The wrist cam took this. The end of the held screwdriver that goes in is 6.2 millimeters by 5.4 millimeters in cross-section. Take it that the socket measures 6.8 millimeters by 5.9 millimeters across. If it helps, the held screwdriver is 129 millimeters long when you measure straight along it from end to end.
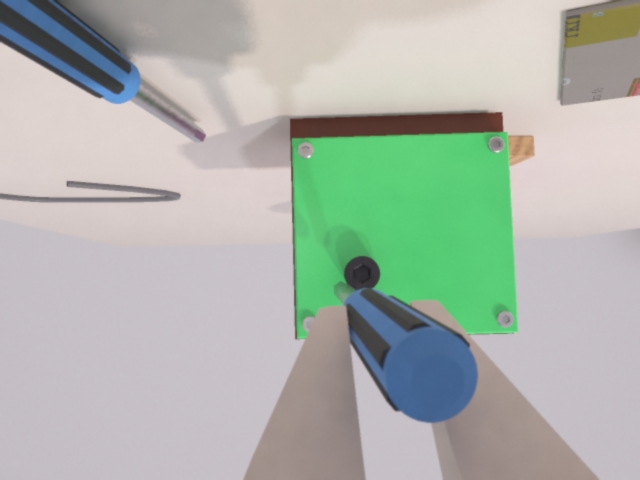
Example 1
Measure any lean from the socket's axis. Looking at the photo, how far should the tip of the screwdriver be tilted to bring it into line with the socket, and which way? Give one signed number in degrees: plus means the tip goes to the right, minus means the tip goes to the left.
4.7°
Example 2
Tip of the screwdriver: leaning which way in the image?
Left
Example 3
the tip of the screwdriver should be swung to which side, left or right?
right
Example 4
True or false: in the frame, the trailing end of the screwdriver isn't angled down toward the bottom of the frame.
False
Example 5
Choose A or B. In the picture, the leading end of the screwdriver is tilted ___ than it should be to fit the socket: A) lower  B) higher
B
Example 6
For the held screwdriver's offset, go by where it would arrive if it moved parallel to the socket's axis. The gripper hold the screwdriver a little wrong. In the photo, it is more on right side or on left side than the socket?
Left side
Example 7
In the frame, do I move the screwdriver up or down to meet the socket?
up
